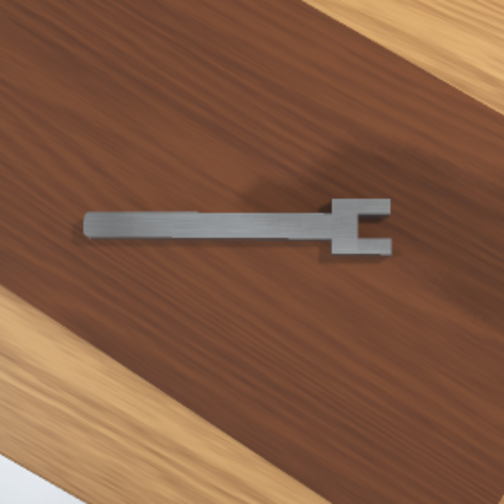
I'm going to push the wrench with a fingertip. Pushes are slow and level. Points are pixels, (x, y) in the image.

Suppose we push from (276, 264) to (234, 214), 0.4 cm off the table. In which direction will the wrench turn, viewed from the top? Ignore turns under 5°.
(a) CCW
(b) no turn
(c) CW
b
